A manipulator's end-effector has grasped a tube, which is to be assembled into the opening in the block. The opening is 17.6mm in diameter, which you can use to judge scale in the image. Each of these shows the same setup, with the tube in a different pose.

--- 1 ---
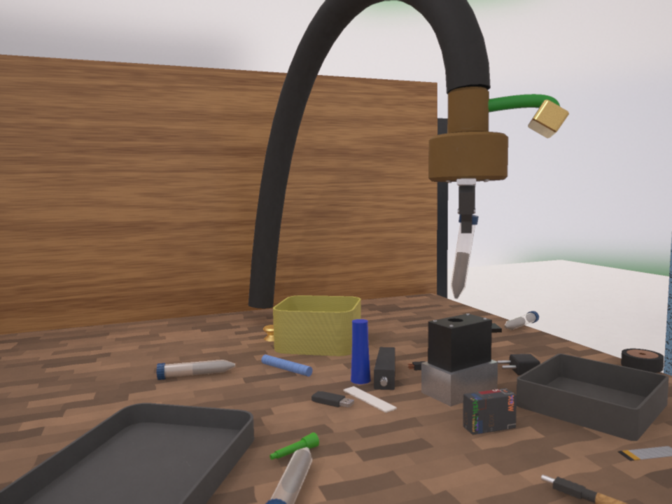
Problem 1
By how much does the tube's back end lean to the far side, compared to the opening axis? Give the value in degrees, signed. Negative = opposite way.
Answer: -4

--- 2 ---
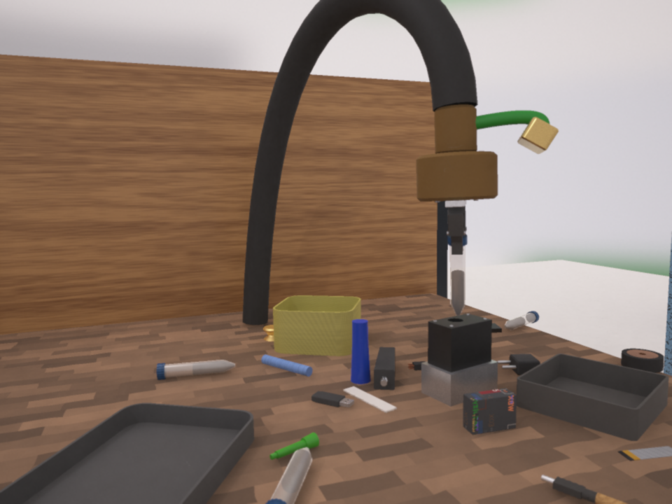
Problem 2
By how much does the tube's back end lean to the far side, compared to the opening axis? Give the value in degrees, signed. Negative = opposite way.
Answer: -15
